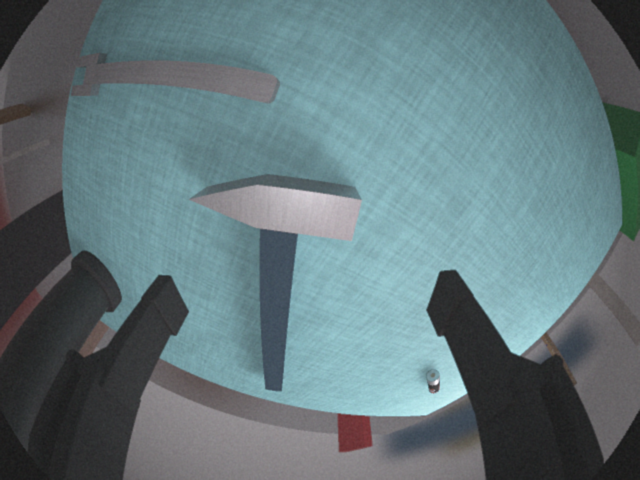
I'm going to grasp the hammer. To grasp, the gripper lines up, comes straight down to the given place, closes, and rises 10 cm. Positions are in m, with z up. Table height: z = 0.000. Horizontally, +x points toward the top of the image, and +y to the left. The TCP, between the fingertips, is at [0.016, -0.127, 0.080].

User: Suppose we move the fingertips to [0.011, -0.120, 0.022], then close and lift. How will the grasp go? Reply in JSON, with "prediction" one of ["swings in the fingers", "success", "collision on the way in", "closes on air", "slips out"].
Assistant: {"prediction": "slips out"}

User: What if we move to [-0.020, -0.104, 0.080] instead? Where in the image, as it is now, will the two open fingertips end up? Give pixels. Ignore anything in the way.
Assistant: [173, 336] and [364, 347]

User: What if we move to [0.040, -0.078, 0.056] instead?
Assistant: [124, 221] and [308, 206]

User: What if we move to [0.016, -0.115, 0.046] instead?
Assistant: [193, 251] and [385, 246]

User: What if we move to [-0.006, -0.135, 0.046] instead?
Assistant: [232, 283] and [411, 278]

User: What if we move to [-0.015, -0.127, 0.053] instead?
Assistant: [219, 302] and [398, 299]

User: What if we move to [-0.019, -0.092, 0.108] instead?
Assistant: [137, 370] and [341, 402]

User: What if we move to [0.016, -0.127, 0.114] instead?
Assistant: [144, 358] and [466, 364]
